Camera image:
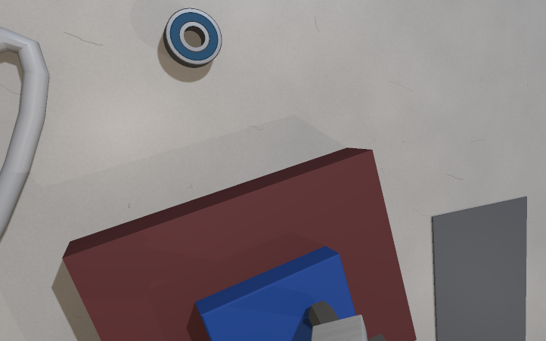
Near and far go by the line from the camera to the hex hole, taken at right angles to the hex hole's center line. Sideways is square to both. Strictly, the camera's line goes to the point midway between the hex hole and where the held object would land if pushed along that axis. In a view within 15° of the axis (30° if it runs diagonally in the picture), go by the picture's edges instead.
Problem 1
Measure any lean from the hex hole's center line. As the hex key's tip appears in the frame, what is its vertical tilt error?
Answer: Tip tilted up
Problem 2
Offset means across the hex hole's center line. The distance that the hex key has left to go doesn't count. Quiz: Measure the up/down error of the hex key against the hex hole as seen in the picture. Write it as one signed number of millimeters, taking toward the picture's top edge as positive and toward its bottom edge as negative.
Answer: +2 mm
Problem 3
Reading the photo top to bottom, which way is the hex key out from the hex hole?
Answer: Toward the top
